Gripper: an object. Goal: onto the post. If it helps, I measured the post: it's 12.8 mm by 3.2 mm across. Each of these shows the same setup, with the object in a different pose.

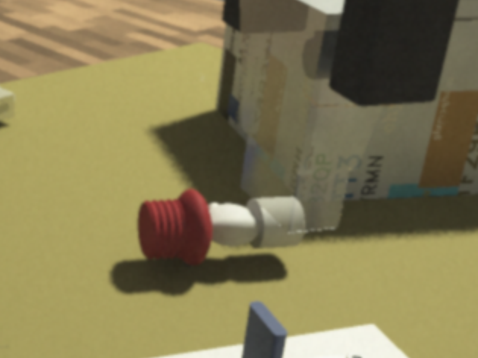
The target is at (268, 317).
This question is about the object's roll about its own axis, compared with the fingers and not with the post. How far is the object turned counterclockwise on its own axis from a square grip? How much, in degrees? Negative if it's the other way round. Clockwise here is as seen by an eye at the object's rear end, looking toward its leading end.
0.0
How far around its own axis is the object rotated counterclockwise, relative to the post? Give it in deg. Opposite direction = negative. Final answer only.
0.0
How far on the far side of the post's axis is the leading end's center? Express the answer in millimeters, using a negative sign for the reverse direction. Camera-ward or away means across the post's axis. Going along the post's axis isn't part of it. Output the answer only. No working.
0.0

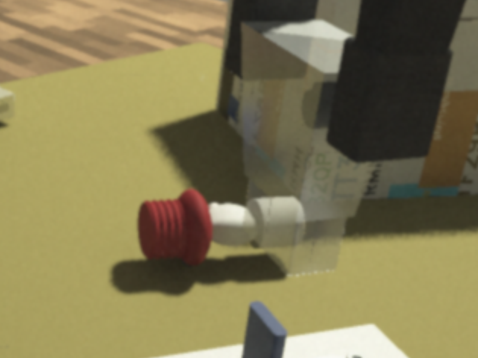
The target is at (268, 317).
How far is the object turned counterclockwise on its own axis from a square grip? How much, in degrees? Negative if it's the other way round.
0.0
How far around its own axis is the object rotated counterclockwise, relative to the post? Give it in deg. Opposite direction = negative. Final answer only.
-0.6
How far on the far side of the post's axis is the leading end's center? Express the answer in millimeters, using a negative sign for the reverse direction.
1.7

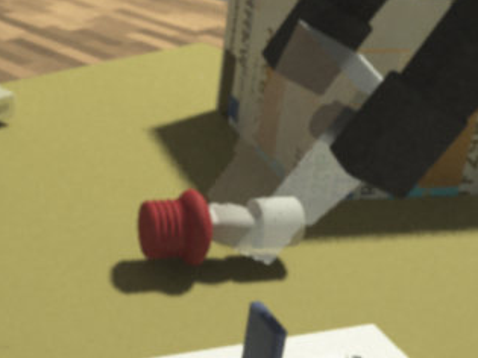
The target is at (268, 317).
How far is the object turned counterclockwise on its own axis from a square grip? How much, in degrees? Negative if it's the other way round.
-0.2
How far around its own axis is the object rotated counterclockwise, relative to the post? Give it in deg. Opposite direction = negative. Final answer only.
-6.4
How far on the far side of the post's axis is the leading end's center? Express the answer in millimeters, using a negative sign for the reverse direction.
14.0

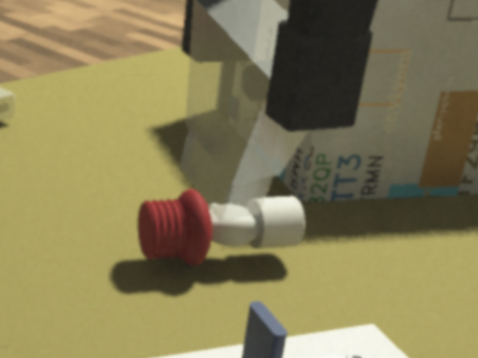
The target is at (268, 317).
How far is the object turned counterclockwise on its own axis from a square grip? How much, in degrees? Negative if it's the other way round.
7.5
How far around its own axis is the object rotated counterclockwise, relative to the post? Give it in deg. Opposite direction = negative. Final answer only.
7.5
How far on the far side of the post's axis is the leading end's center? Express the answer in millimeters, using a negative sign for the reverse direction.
28.6
